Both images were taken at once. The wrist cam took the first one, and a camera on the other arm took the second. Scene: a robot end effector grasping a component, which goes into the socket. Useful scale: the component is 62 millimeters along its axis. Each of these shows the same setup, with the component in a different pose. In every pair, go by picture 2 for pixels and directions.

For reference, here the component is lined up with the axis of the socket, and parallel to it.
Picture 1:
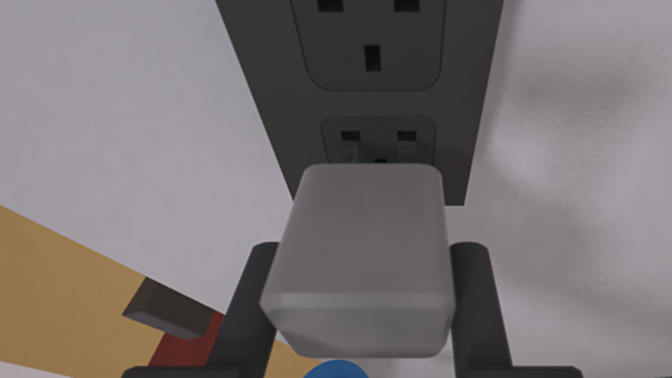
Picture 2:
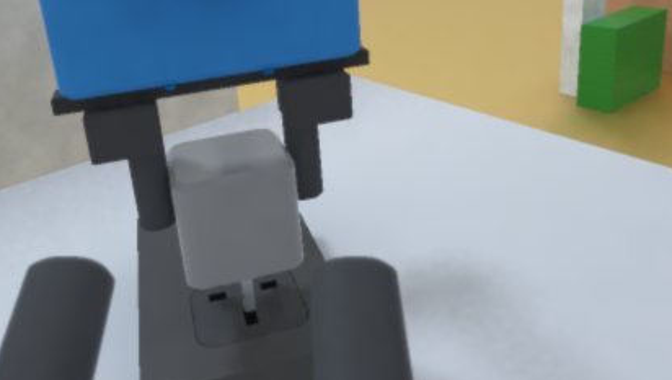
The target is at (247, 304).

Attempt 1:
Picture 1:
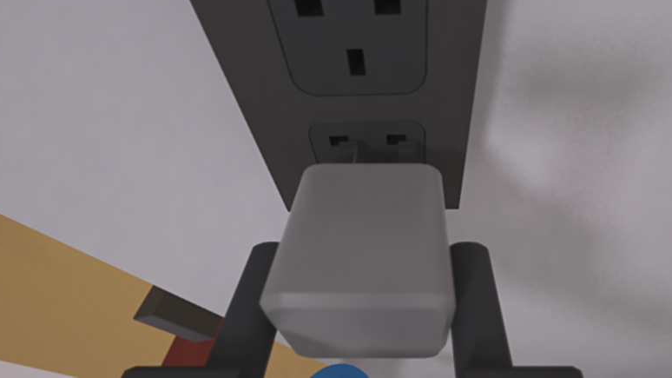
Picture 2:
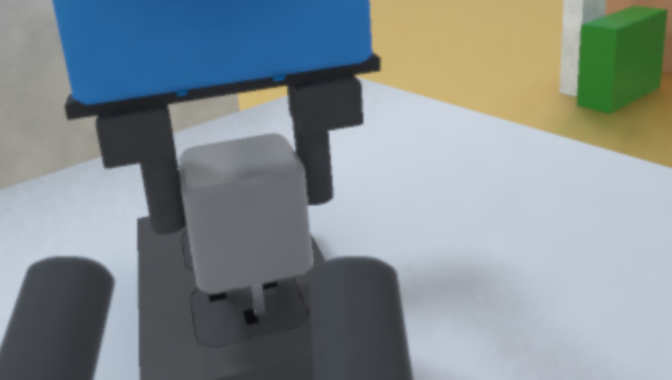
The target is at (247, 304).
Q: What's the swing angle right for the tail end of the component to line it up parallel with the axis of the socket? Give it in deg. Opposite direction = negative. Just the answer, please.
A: 0
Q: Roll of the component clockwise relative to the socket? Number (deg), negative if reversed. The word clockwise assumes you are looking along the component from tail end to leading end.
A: 2
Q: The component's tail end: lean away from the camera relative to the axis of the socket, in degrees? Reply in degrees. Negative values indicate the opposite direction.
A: 0
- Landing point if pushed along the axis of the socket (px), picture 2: (256, 302)

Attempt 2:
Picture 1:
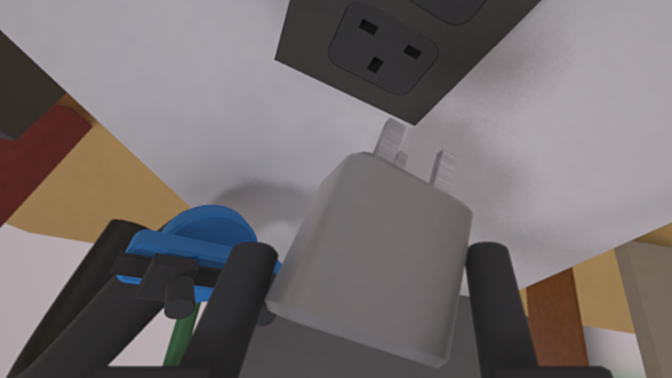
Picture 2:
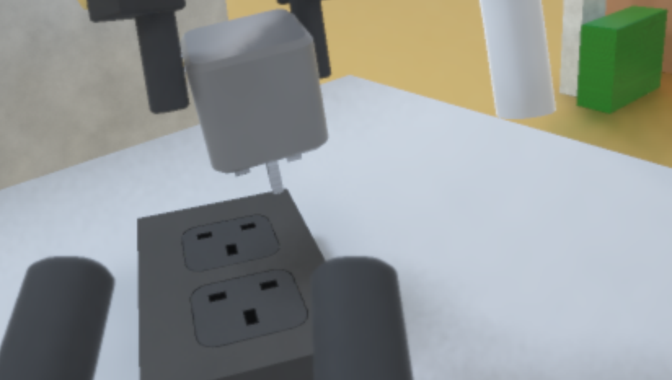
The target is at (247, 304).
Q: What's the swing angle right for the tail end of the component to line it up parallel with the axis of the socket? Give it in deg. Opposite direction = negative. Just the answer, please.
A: 5
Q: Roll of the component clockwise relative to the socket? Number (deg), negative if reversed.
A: 1
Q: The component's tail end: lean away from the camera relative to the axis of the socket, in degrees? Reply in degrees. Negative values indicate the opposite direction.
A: -7
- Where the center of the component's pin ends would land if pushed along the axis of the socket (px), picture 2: (284, 284)

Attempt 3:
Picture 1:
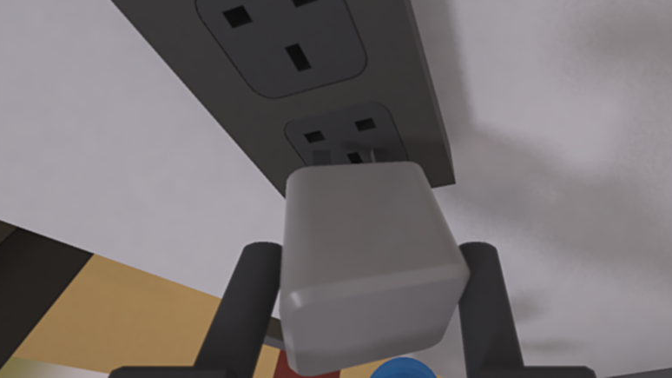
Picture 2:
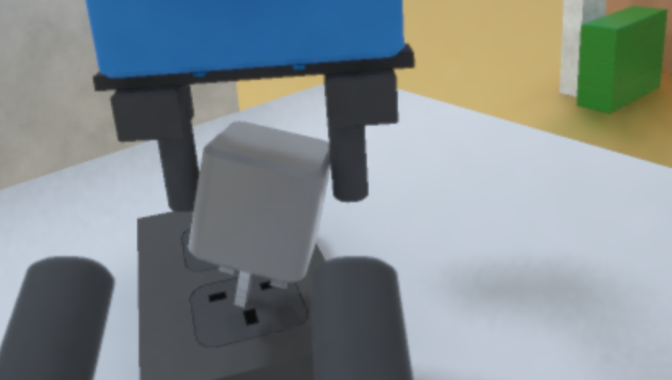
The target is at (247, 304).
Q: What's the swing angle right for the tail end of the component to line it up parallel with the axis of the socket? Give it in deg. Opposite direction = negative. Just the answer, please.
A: -16
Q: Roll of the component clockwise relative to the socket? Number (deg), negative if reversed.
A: 25
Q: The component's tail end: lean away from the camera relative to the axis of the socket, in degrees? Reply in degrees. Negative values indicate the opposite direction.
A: 2
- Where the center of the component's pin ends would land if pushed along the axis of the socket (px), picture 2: (249, 311)
